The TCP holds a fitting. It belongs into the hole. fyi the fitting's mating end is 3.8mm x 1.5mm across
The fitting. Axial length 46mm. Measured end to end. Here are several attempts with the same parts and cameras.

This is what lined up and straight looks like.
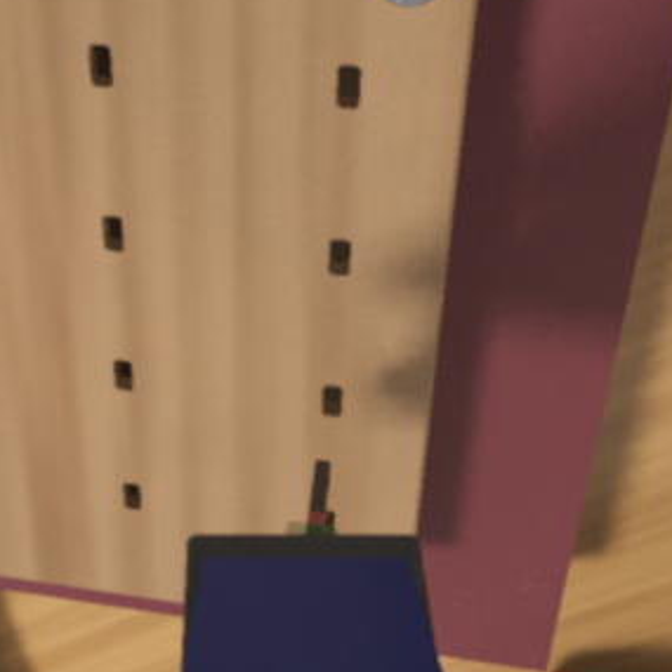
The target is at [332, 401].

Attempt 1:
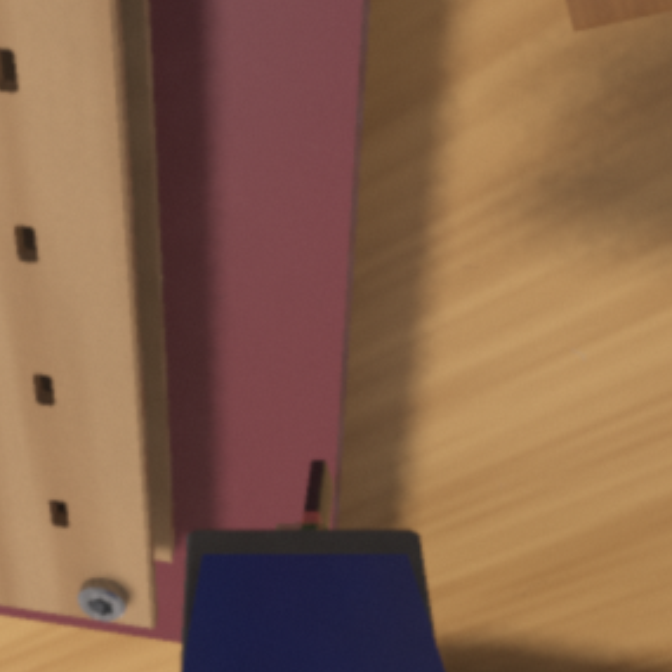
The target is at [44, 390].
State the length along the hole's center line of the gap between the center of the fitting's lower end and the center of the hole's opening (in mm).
4.1 mm

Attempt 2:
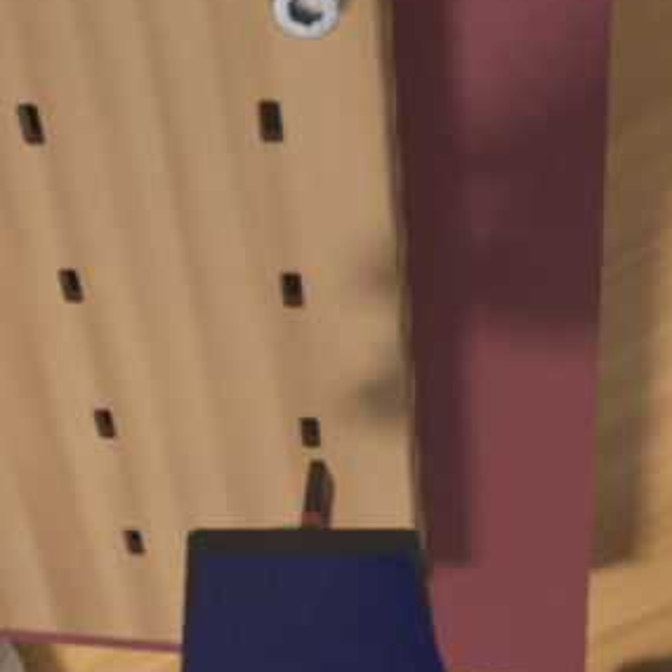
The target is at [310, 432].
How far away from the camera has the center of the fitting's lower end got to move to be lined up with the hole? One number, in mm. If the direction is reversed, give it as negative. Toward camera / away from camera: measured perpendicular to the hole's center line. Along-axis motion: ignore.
2.7
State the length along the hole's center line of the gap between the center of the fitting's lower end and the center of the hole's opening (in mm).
7.0 mm

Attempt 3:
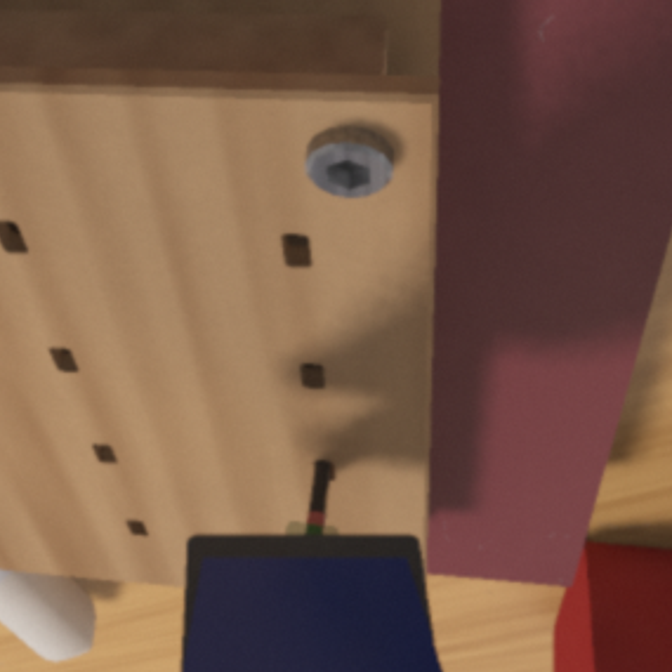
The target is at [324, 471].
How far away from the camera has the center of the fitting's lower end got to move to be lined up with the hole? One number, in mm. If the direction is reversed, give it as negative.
1.1
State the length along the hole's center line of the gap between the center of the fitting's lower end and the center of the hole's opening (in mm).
0.7 mm

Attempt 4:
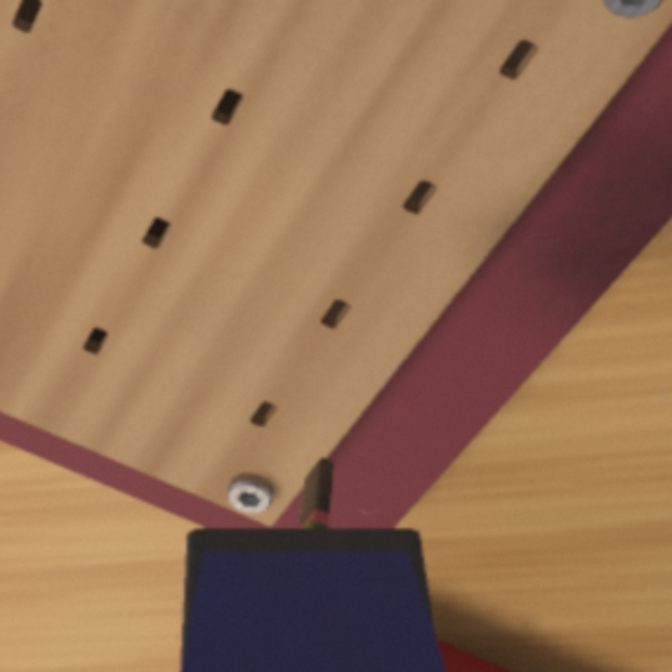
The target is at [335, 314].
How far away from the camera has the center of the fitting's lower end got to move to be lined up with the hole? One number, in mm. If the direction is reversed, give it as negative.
0.0
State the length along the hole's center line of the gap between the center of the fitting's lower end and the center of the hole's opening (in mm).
21.0 mm

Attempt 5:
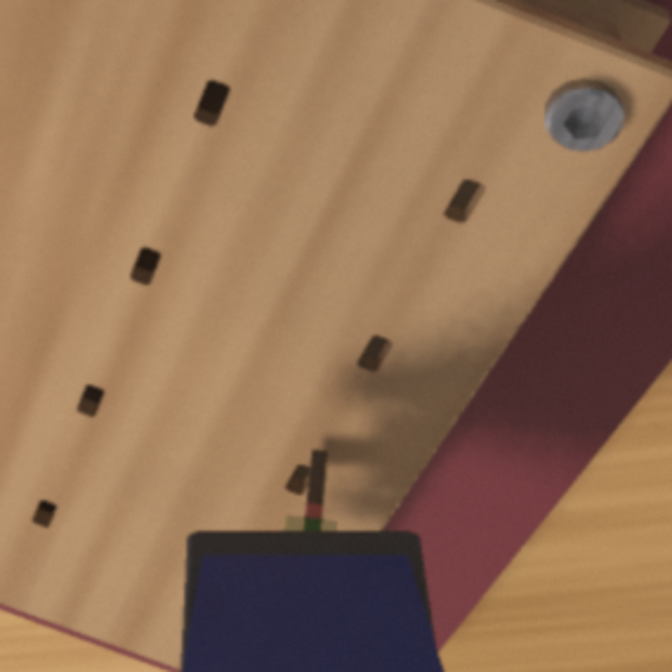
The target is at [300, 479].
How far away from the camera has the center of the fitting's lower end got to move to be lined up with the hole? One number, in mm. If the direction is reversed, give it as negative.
4.3
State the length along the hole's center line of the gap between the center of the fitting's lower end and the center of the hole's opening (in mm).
1.3 mm

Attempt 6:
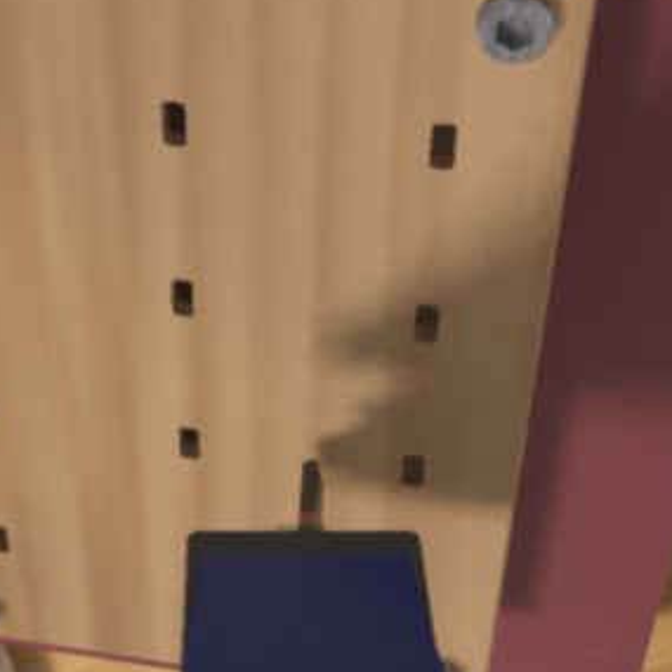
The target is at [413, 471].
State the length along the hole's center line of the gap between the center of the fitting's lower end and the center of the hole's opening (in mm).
1.9 mm

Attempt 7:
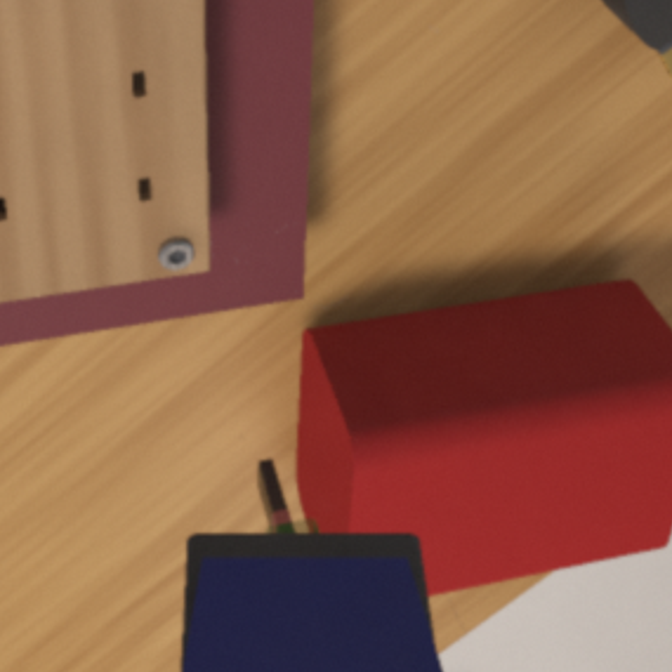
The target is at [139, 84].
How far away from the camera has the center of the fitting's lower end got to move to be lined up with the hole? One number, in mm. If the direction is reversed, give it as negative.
-1.8
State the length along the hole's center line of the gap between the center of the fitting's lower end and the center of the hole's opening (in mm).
68.5 mm
